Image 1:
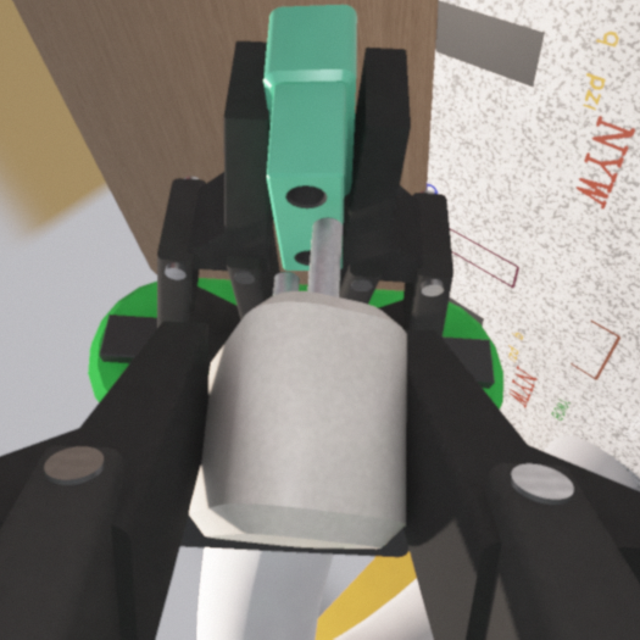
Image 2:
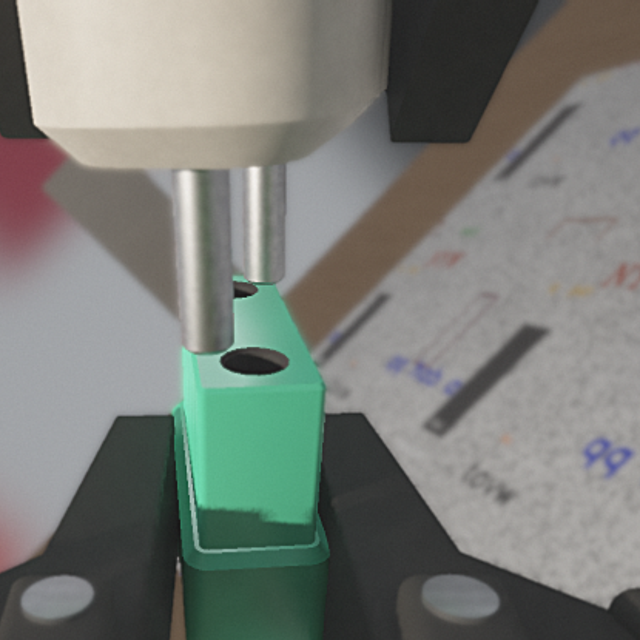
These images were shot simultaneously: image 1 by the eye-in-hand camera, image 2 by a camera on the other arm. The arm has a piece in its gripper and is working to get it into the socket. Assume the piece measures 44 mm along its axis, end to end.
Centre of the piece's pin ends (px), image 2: (239, 310)
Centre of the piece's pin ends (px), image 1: (305, 252)
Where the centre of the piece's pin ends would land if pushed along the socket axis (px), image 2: (239, 332)
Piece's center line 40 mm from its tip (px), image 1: (284, 510)
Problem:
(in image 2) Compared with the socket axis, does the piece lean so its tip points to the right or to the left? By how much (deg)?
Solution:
Right, 2 deg
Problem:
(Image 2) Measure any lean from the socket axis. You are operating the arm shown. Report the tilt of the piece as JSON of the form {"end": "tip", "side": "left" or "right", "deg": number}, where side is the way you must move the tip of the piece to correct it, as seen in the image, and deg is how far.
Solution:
{"end": "tip", "side": "left", "deg": 2}
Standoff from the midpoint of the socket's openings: 2.2 mm
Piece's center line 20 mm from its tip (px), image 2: (234, 71)
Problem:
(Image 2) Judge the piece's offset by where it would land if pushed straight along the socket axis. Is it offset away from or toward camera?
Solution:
Toward
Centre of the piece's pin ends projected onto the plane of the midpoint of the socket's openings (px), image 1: (306, 240)
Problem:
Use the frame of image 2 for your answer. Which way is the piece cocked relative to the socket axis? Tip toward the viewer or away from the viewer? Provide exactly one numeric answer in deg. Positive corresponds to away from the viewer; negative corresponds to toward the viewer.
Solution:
-1
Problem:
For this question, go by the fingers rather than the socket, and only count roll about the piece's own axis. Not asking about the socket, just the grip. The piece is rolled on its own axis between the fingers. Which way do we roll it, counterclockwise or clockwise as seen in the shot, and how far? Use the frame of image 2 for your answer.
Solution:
Counterclockwise, 17°
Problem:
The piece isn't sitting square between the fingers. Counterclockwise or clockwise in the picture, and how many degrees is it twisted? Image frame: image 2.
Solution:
Clockwise, 17°
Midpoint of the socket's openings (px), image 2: (241, 321)
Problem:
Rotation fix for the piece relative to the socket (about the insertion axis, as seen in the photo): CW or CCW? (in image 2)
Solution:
CCW
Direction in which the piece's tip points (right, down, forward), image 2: [0.05, 0.89, 0.45]
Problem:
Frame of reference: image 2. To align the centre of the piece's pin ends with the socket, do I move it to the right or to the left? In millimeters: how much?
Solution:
Right, 0.2 mm
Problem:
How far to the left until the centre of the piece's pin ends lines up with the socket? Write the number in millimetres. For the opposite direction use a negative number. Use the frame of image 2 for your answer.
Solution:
-0.2
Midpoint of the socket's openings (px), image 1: (309, 230)
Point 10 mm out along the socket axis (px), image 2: (242, 217)
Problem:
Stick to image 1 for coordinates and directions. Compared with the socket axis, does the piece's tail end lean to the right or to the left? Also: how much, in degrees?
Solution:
Left, 2 deg
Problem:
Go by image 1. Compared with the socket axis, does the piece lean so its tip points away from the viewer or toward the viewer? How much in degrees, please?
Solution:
Away, 2 deg
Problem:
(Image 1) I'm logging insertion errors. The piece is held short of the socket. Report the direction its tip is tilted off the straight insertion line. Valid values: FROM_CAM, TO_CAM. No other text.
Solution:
FROM_CAM
